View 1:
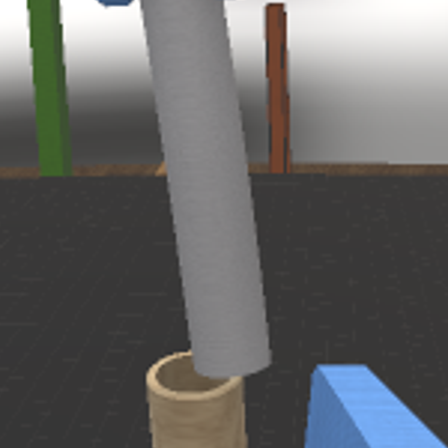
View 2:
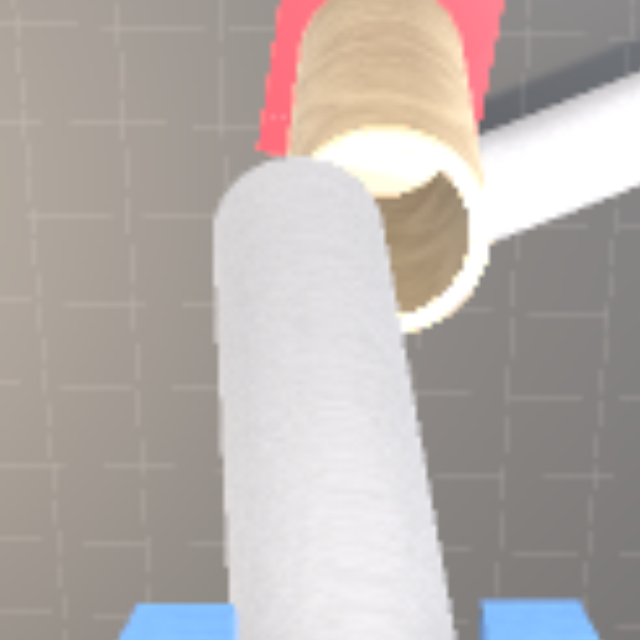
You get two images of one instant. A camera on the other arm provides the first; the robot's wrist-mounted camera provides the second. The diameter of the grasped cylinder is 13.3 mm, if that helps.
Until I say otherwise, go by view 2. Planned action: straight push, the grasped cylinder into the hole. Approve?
Not yet. Swing the grasped cylinder's rear end 5 degrees left and 10 degrees to the near side, pivoting on its tip. Shift the grasped cylinder 7 mm right. Then guide it straight in.
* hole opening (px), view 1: (194, 373)
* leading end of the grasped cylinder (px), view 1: (232, 364)
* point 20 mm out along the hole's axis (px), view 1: (185, 268)
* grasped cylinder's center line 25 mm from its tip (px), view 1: (214, 222)
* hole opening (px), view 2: (384, 234)
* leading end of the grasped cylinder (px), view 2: (298, 236)
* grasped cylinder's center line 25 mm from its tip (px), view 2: (316, 399)
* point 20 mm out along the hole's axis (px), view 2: (386, 314)
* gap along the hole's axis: 2 mm
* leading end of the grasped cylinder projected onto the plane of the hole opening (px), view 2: (298, 229)
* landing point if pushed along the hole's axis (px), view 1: (233, 373)
